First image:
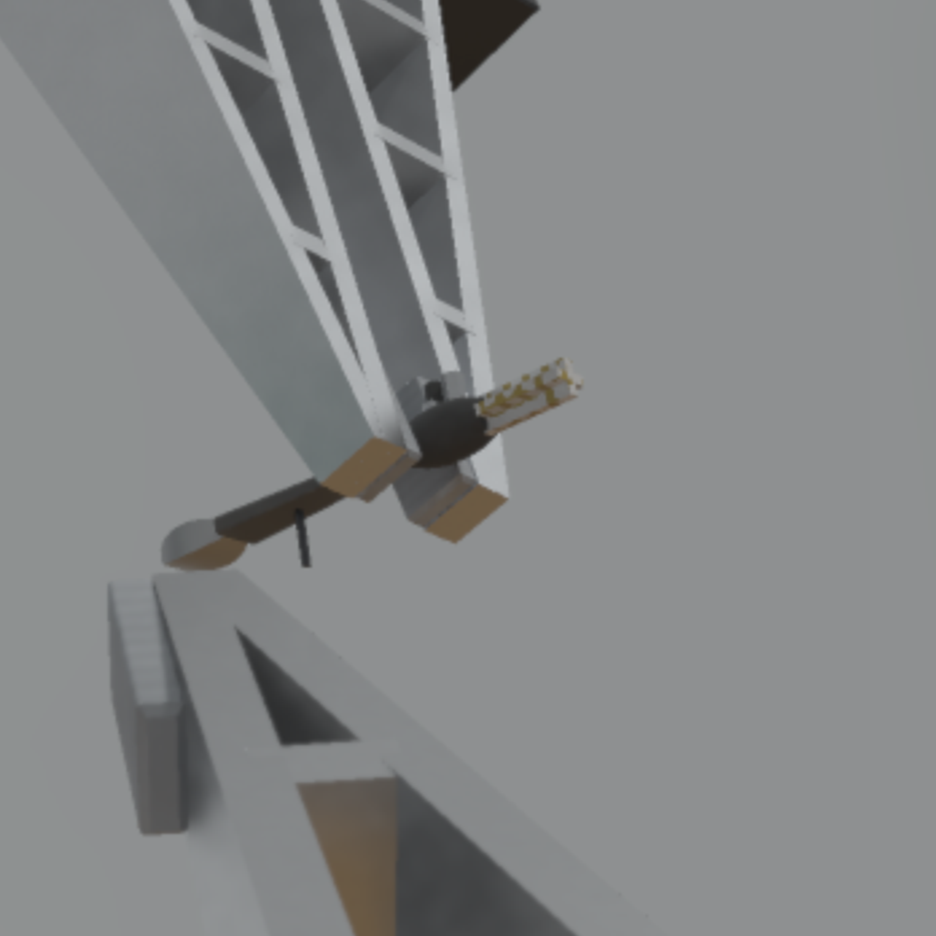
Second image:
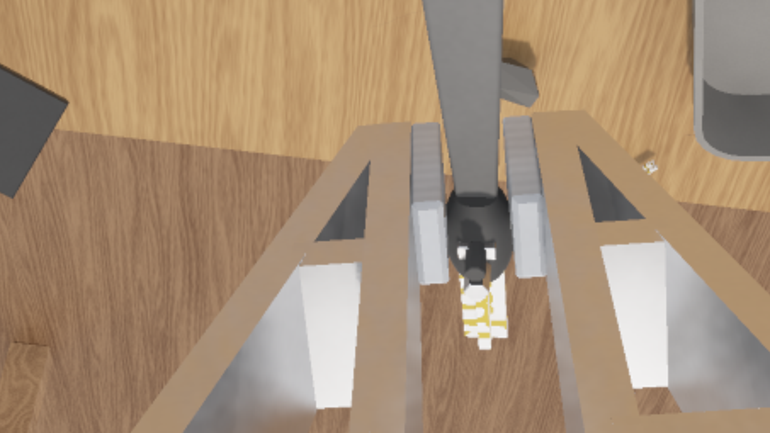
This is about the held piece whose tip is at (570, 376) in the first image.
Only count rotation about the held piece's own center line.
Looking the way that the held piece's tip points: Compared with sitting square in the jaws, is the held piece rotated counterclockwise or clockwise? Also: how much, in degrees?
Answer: 6.5 degrees clockwise
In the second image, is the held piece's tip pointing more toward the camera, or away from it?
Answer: Away
